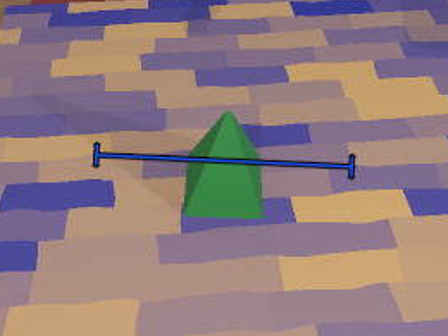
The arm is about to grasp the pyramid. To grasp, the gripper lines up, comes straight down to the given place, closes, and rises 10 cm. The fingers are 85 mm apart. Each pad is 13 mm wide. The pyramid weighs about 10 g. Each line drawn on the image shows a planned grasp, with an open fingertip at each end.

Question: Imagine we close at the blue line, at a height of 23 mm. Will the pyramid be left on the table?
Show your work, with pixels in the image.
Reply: Open fingertips: (96, 154) and (351, 166)
Way in: clear.
The fingers overlap it by 15 mm from their tips.
Width at the pads: 11 mm
Once gripped, the pads press on it about 20° from head-on.
Weight: about 10 g
Center of mass: (224, 168), 3 mm horizontally from the middle of where it's gripped
The pads can hold that.
Answer: No.
